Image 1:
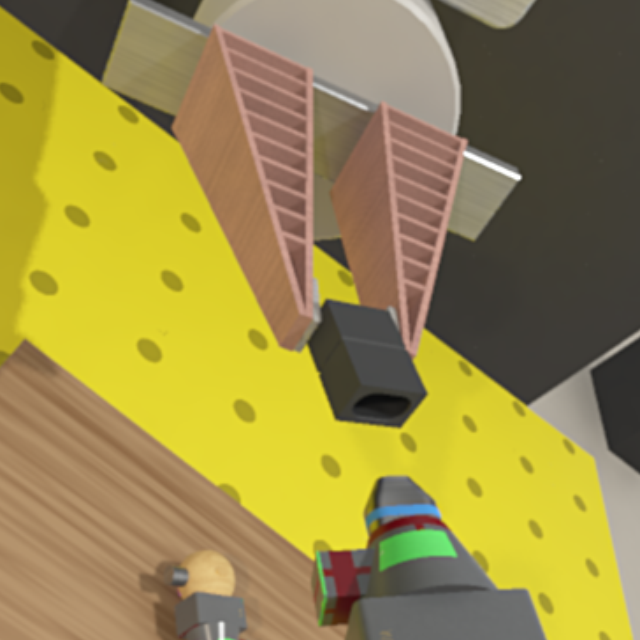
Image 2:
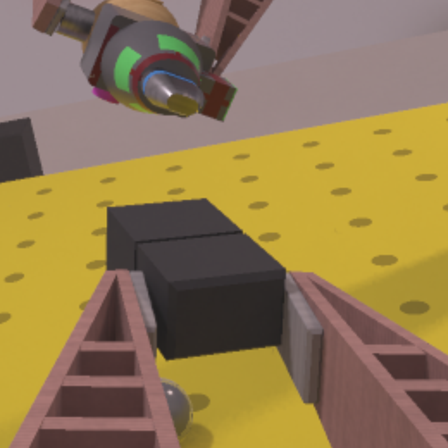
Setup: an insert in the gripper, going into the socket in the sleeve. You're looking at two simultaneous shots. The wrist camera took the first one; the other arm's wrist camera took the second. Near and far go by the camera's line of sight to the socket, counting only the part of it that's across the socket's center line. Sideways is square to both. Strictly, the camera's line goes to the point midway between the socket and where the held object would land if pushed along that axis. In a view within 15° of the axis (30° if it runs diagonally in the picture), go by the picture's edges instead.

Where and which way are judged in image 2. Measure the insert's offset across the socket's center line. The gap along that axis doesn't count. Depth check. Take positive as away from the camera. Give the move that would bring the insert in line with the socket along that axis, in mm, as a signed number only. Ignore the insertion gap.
-4
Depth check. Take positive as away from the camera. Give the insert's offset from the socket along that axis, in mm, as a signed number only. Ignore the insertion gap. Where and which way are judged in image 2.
+4
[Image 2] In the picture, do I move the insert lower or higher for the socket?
Move it lower in the picture.
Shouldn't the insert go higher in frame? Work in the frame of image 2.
No
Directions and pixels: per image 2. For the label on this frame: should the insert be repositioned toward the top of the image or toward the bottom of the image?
Bottom
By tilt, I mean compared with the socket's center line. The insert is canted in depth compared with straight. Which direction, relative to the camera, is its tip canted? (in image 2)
Toward the camera
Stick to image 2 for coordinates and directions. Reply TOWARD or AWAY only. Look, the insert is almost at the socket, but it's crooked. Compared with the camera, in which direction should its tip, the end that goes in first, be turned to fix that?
AWAY
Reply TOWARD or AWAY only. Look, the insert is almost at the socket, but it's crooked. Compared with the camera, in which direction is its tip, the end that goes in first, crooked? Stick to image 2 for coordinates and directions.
TOWARD
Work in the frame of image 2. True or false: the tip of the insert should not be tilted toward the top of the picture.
False
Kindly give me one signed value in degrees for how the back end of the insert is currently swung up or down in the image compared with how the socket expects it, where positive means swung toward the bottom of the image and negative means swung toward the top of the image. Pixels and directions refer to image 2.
-7°
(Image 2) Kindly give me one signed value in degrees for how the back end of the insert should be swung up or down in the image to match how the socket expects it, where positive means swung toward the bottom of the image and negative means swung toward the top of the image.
+7°
